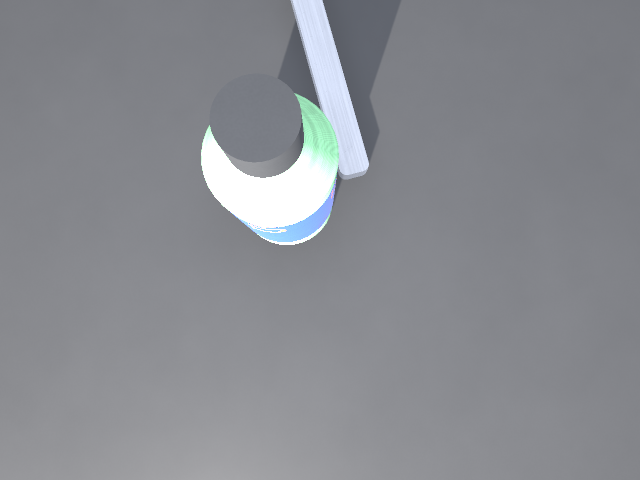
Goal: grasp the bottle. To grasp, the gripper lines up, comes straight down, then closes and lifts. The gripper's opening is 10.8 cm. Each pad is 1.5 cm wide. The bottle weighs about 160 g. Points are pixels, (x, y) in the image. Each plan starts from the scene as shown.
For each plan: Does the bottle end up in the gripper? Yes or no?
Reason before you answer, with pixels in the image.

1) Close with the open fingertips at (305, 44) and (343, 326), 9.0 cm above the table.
Way in: clear.
The fingers overlap it by 3.1 cm from their tips.
They meet a corner or a slope.
That's too steep for friction to hold.
Answer: No

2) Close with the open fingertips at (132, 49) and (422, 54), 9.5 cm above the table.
Way in: clear.
Between the pads: nothing. They close 1.0 cm to the side of it.
Answer: No

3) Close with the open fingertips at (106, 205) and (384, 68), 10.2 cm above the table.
Way in: clear.
The fingers overlap it by 1.9 cm from their tips.
Width at the pads: 2.8 cm
Once gripped, the pads press on it head-on.
Weight: about 160 g
Center of mass: (278, 177), 0.4 cm horizontally from the middle of where it's gripped
The pads can hold that.
Answer: Yes
